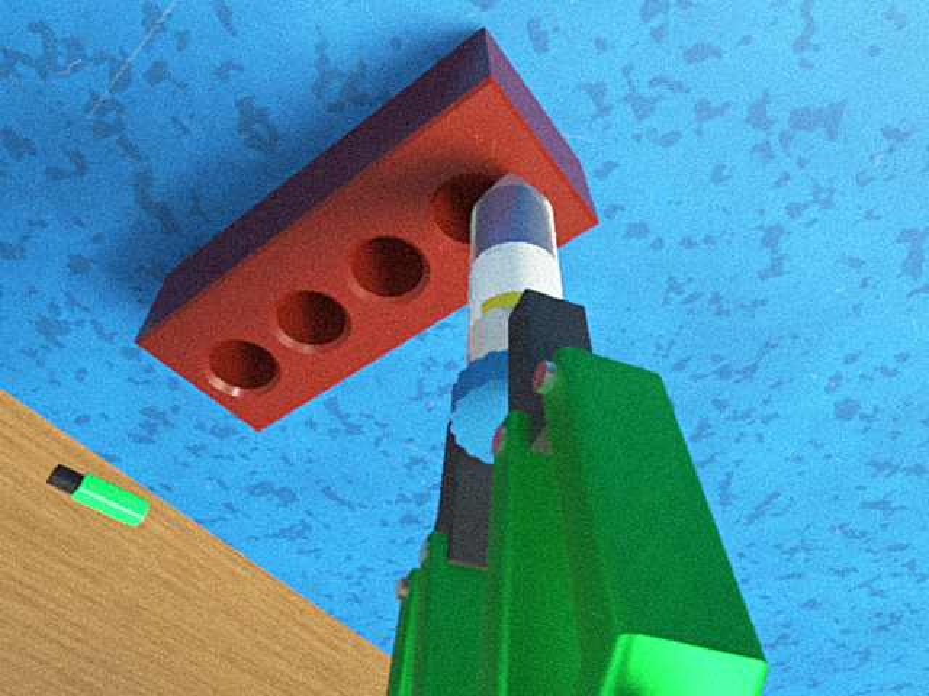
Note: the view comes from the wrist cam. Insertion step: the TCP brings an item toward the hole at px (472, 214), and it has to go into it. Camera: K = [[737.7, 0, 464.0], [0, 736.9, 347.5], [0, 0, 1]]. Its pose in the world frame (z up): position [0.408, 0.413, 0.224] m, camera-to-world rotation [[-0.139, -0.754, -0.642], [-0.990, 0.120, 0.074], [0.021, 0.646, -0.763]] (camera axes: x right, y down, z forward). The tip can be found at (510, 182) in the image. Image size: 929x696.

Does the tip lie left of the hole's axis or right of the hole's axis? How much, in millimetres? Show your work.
Tip at (510, 182), hole at (472, 214)
Gap along the axis ≈ 3.5 mm
Pushed straight in, it lands at (509, 176)
Its miss has a component of 41.1 px right
Scale that way ≈ 3.61 px/mm
Offset = 41.1 / 3.61 = 11.4 mm
Answer: 11.4 mm right
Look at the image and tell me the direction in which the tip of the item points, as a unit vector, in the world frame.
[0.04, -0.06, -1.00]
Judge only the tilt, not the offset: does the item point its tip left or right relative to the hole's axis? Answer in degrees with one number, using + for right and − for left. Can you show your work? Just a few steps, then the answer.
Tip at (510, 182)
50 mm back along its center line: (514, 300)
If it were straight, that would be at (526, 291)
The difference has a component of 12.5 px left
At about 4.59 px/mm, that's 12.5 / 4.59 = 2.7 mm
Its rear end leans asin(2.7 / 50) = 3° that way, so its tip points right
Answer: 3
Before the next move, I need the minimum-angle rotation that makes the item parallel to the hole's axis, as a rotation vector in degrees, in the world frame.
[3, 3, 0]
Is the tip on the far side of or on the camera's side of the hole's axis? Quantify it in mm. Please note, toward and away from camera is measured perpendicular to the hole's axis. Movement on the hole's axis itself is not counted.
10.6 mm to the camera's side
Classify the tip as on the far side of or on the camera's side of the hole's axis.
camera's side
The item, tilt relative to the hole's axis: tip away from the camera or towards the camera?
towards
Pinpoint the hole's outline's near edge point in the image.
(468, 179)
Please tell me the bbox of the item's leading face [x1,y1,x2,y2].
[501, 173, 520, 190]
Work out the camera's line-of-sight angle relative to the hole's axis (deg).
30
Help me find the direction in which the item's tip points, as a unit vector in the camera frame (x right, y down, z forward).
[0.03, -0.68, 0.73]
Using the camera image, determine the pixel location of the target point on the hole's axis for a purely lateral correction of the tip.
(472, 221)
